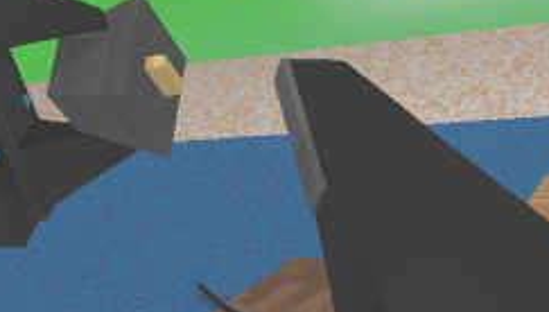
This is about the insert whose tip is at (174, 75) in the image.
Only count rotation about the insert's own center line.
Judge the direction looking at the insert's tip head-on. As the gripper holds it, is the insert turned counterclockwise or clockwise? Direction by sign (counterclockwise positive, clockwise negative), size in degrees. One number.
23.3
